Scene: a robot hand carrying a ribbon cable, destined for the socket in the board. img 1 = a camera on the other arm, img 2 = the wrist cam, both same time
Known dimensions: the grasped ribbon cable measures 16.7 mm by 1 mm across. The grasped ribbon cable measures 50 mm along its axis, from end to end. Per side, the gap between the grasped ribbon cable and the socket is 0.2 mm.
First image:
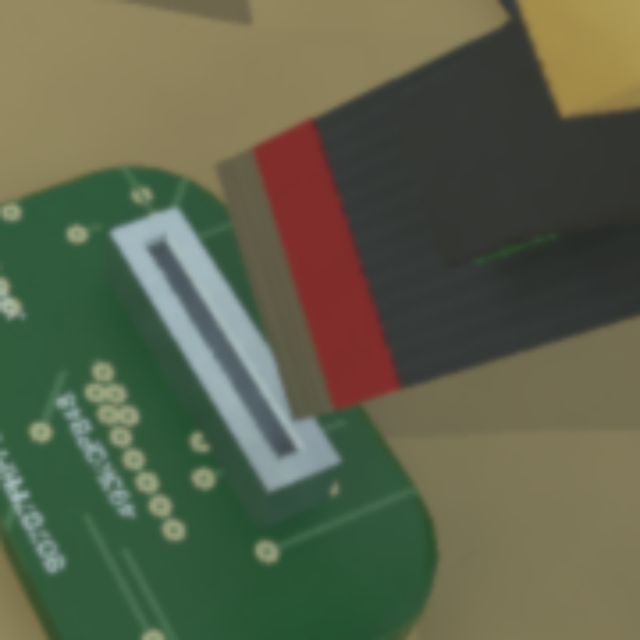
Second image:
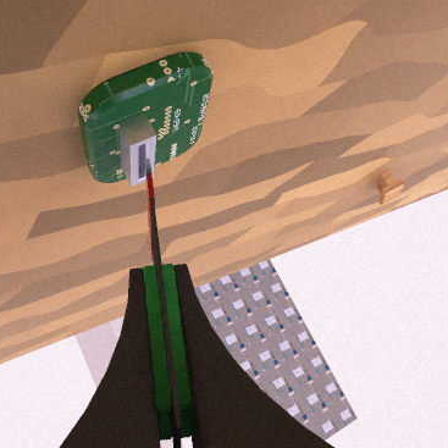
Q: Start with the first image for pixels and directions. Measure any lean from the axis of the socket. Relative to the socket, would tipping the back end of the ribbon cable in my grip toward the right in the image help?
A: No
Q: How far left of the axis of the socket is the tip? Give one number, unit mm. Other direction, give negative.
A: -1.6
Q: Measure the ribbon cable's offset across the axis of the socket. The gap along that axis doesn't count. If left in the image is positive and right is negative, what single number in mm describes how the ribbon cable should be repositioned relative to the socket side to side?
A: +1.6 mm
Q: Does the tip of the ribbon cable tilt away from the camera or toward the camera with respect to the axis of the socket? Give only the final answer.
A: away
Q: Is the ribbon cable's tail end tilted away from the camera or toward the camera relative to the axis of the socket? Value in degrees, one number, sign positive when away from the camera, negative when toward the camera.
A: -7
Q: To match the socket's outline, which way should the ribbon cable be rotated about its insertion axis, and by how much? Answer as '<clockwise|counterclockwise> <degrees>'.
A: counterclockwise 4
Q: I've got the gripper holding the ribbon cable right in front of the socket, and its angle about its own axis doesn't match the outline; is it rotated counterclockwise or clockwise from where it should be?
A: It's rotated 4° clockwise from where it should be.
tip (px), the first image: [258, 290]
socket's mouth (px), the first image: [220, 341]
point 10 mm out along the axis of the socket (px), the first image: [240, 254]
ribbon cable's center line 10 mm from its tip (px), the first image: [360, 249]
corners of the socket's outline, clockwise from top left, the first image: [147, 243], [166, 237], [299, 446], [279, 454]
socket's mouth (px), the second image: [142, 163]
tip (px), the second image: [148, 191]
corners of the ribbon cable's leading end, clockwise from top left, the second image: [144, 159], [149, 158], [152, 221], [147, 221]
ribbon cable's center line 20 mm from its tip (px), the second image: [158, 274]
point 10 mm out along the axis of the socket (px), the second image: [164, 207]
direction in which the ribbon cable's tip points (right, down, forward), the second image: [-0.10, -0.65, 0.75]
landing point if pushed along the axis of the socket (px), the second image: [135, 164]
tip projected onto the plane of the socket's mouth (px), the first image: [245, 341]
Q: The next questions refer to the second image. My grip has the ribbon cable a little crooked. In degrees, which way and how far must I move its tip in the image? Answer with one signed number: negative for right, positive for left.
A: 14°
